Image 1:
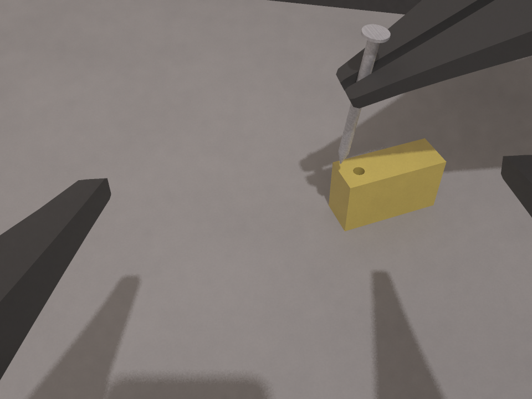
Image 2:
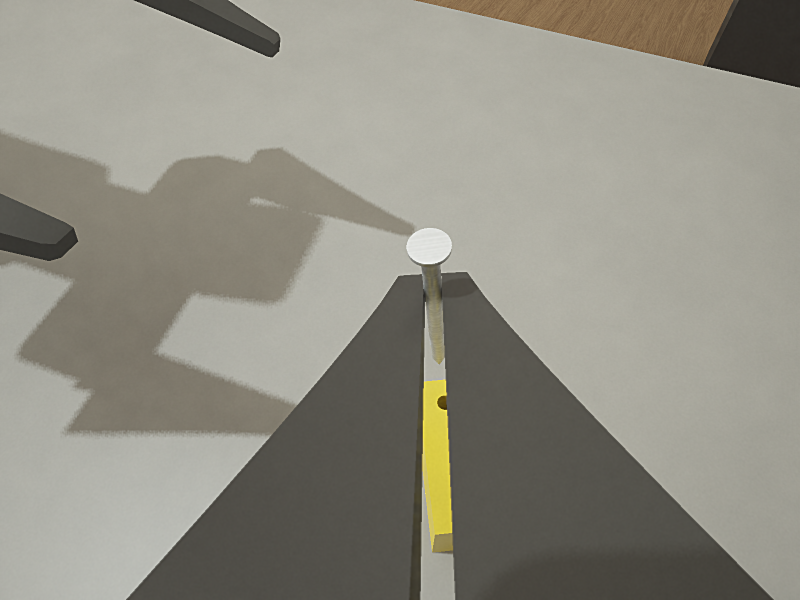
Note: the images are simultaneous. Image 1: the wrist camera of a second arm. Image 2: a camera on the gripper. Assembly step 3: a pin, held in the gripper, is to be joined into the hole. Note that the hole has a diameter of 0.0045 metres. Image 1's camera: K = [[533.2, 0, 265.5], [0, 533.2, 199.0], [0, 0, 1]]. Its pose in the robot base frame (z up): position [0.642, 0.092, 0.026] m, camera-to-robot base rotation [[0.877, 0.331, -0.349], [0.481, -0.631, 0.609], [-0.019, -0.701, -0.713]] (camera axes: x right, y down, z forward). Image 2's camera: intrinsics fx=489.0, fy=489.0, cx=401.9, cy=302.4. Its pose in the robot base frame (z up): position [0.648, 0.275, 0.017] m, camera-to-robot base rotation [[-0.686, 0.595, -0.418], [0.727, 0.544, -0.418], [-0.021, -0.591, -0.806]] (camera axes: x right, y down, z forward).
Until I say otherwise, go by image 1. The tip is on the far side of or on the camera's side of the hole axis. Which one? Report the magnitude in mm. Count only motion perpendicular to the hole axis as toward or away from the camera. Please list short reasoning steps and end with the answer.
Image 1: tip at (340, 163), hole at (358, 171)
Image 2: tip at (439, 363), hole at (444, 402)
Let g be the gap along the axis, d the offset away from image 1's camera, and s the offset to the right in image 1
s ≈ -7.1 mm
In image 1 it looks 1.9 mm out along the axis: 0.74 g + 0.67 d + 0.02 s = 1.9
In image 2 it looks -2.8 mm across the axis (right is positive): 0.96 d - 0.29 s = -2.8
Solving: g = 7.3 mm, d = -5.1 mm
So: 5.1 mm to the camera's side

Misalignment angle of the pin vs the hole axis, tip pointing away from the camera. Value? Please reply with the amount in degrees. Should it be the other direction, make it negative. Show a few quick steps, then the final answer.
If it were straight, the pin would be seen about 49° from end-on
It's seen about 47° from end-on
Its upper end leans 49 - 47 = 2° towards the camera, so its tip points away from the camera
So: 2

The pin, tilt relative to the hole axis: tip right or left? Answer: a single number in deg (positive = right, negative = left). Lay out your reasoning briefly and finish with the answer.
Tip at (340, 163)
50 mm back along its center line: (372, 44)
If it were straight, that would be at (353, 39)
The difference has a component of 19.2 px right
At about 3.36 px/mm, that's 19.2 / 3.36 = 5.7 mm
Its upper end leans asin(5.7 / 50) = 7° that way, so its tip points left
So: -7

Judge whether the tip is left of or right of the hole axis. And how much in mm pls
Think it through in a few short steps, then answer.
Tip at (340, 163), hole at (358, 171)
Gap along the axis ≈ 7.3 mm
Pushed straight in, it lands at (339, 177)
Its miss has a component of 18.9 px left
Scale that way ≈ 2.65 px/mm
Offset = 18.9 / 2.65 = 7.1 mm
So: 7.1 mm left
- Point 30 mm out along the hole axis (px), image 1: (368, 106)
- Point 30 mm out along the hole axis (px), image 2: (451, 348)
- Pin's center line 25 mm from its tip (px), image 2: (435, 320)
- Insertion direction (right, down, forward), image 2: [0.02, 0.59, 0.81]
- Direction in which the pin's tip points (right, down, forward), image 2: [0.10, 0.51, 0.85]
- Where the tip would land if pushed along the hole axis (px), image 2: (438, 375)

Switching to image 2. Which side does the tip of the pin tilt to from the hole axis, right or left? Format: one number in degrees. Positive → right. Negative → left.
4

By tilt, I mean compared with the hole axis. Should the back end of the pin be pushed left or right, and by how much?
Right, 4°
